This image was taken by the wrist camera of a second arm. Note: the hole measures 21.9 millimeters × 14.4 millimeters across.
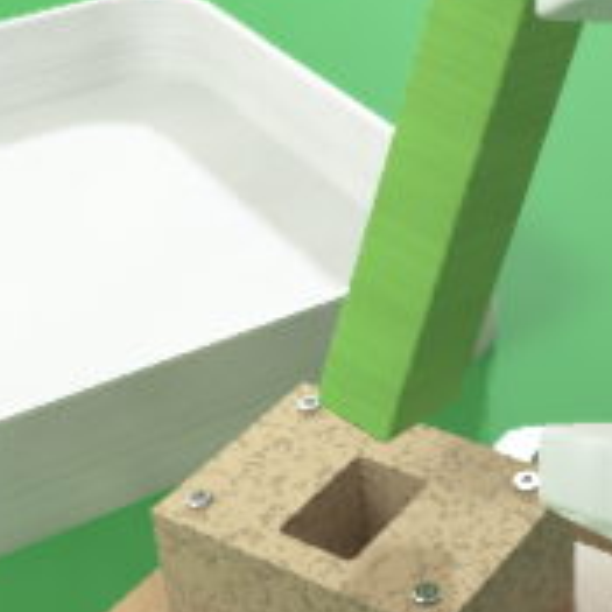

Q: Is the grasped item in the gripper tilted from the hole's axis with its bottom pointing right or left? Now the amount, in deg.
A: 19° left

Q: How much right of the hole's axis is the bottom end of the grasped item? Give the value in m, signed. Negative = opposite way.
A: +0.0062

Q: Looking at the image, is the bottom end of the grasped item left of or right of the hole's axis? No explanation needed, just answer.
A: Right

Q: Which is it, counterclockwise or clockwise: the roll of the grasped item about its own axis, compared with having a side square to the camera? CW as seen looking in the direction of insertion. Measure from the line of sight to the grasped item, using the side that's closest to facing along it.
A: Clockwise

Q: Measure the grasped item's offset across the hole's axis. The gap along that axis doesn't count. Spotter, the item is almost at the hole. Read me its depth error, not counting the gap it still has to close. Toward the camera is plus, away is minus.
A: -5.5 mm

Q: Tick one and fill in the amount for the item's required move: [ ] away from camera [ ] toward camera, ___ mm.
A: Toward camera, 5.5 mm

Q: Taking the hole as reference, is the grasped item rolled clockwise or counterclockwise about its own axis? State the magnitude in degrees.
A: 0°

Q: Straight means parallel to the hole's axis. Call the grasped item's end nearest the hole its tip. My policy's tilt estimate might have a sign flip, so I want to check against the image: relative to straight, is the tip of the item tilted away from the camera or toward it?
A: The tip is tilted toward the camera.

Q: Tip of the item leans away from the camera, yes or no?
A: No
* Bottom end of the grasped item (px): (386, 404)
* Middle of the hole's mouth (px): (354, 506)
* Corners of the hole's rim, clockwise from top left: (275, 531), (357, 454), (431, 482), (351, 562)

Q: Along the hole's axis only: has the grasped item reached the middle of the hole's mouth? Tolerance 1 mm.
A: No
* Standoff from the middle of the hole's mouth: 0.0148 m
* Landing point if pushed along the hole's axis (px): (392, 480)
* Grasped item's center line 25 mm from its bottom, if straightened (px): (375, 265)
